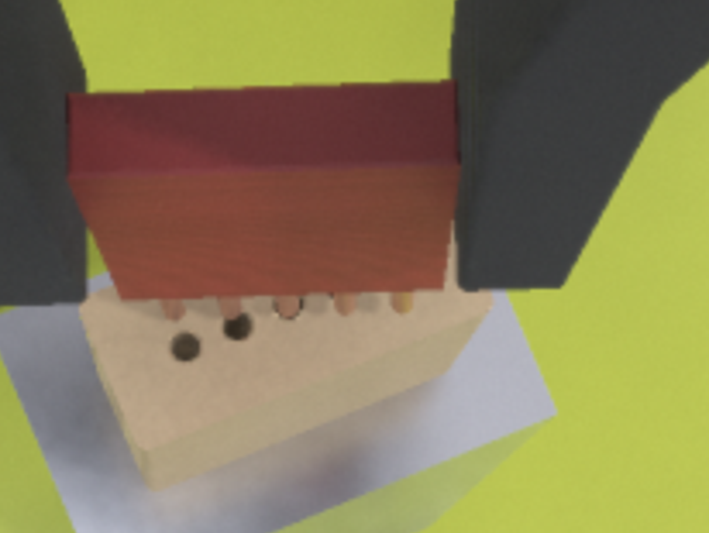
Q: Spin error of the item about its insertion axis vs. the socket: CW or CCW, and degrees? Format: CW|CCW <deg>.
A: CW 22

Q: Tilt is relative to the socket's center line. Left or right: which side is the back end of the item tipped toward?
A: Left

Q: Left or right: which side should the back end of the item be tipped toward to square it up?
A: Right

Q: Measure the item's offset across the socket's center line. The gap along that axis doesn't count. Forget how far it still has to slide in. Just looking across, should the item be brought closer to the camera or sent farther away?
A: farther away

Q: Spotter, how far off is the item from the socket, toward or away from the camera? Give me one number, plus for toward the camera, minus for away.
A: +0.9 mm

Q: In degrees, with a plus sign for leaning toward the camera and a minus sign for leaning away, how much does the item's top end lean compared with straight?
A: -3°

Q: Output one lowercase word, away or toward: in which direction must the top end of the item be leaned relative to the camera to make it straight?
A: toward
